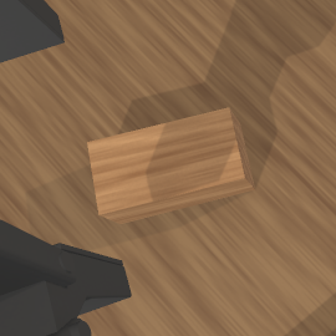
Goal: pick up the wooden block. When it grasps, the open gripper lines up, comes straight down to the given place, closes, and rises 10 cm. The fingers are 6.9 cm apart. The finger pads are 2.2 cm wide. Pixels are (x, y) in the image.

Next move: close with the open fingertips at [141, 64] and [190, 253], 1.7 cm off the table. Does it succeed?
No
